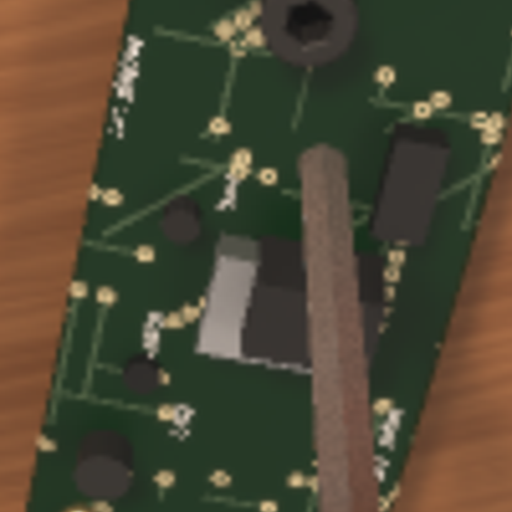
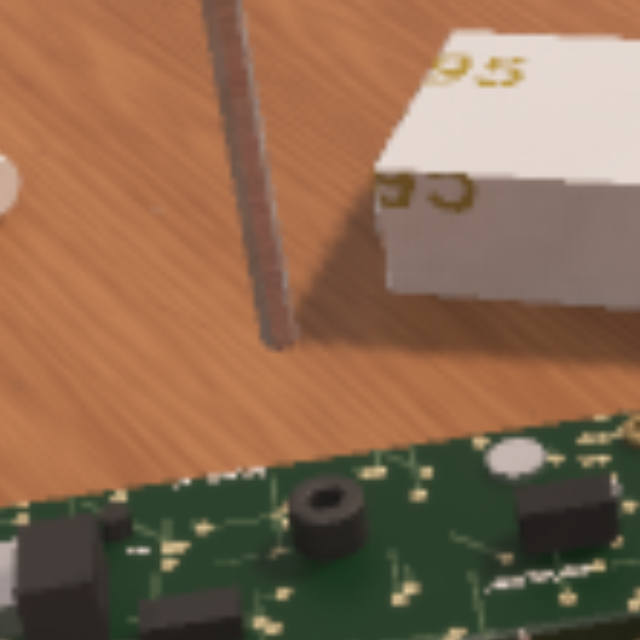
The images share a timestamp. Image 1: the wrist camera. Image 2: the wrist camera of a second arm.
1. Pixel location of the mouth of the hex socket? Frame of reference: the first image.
(308, 25)

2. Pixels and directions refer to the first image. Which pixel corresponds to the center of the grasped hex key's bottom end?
(322, 164)

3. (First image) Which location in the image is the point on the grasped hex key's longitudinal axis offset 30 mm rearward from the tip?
(341, 409)

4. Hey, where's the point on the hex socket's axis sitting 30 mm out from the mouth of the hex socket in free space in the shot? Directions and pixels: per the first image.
(313, 208)

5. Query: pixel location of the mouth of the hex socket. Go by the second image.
(324, 496)

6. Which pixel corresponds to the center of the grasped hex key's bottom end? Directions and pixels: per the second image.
(279, 342)

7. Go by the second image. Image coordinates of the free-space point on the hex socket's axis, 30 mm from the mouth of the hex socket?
(282, 246)

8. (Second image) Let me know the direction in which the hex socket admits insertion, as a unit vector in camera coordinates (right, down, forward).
[0.04, 0.81, 0.58]

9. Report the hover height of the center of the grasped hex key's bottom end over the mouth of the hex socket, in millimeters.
20 mm

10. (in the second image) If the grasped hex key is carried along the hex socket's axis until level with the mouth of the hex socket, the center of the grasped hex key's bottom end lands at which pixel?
(308, 506)

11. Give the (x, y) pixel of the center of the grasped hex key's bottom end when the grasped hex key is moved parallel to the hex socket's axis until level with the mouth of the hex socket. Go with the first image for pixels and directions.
(317, 47)

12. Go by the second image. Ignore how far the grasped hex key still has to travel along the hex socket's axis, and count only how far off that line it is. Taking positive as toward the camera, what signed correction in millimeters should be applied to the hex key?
-1 mm

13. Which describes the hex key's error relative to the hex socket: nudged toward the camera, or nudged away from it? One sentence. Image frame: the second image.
It's nudged toward the camera.

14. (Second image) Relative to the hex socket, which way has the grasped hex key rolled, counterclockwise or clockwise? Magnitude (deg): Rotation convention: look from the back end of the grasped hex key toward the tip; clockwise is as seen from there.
Hard to tell from this view: probably between 8° counterclockwise and 38° counterclockwise. A closer look or another angle would help.

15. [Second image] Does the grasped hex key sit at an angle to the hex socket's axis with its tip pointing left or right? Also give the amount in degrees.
0°

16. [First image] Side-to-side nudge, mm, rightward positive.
-1 mm

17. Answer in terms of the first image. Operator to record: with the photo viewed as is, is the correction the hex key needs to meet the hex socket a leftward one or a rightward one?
Leftward
